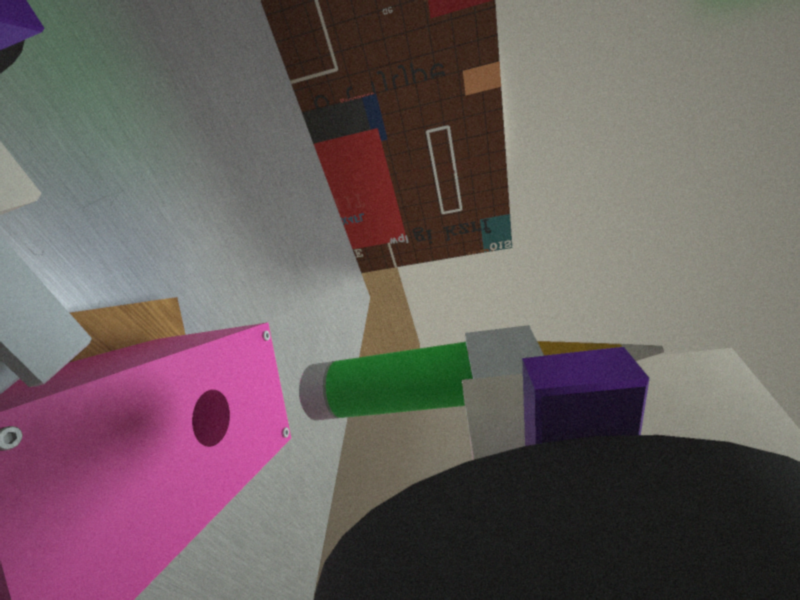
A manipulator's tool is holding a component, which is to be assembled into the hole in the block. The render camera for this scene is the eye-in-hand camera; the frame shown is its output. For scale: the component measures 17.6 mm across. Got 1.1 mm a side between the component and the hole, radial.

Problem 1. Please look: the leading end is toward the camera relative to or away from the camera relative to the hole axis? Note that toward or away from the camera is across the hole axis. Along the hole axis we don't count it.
Toward
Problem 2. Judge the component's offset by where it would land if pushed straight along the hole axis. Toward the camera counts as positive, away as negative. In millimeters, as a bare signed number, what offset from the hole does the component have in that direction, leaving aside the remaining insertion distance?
8.3
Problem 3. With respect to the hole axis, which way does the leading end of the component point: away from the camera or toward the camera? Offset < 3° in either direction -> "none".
Away
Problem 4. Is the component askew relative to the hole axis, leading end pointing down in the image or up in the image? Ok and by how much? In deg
Down, 1°
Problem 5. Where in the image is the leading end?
(312, 392)
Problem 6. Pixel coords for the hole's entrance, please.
(212, 417)
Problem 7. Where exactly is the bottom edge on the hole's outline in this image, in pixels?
(211, 446)
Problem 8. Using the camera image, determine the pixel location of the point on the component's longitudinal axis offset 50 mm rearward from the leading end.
(467, 373)
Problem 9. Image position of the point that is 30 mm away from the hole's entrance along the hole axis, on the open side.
(288, 409)
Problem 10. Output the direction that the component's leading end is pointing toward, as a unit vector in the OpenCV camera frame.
[-0.94, 0.18, 0.30]
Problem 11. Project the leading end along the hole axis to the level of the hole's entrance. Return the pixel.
(195, 404)
